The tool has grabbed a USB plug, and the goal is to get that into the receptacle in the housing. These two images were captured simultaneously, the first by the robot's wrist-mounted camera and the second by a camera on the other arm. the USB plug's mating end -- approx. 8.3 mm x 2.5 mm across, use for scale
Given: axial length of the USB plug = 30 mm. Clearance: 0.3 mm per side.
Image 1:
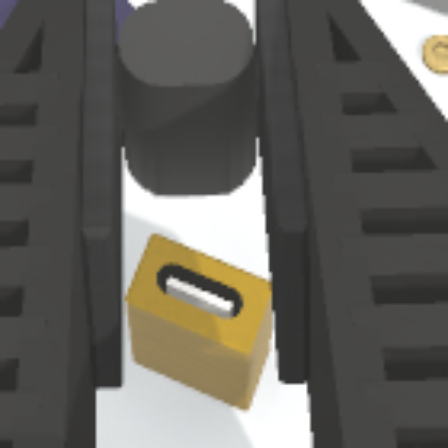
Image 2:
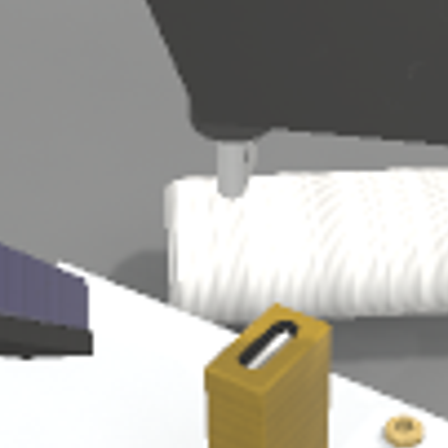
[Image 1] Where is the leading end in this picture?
[192, 183]
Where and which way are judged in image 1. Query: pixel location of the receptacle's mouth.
[199, 290]
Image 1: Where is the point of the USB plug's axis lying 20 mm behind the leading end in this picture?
[188, 93]
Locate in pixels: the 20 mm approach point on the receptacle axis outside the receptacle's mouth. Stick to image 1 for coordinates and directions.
[196, 213]
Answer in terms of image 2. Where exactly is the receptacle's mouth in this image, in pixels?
[268, 344]
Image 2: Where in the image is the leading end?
[237, 176]
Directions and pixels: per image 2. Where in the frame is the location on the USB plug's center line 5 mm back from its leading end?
[237, 130]
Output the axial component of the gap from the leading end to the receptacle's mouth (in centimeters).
2.01
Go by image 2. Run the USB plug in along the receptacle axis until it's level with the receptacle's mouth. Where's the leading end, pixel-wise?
[241, 343]
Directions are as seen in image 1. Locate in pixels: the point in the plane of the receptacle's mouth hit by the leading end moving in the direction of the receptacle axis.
[195, 262]
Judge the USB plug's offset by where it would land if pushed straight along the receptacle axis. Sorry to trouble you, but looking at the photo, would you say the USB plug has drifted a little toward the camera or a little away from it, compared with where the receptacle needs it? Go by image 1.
away
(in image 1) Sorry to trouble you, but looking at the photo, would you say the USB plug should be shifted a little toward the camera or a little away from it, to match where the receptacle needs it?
toward
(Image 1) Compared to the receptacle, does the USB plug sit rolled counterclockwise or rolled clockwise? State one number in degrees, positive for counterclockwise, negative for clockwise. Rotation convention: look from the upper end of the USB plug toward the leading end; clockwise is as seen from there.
24
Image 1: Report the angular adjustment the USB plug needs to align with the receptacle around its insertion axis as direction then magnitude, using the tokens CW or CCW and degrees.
CW 24
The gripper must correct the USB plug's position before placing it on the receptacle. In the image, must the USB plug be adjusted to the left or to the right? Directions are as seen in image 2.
To the right
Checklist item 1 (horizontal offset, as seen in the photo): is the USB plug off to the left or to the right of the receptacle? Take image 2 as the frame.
Left
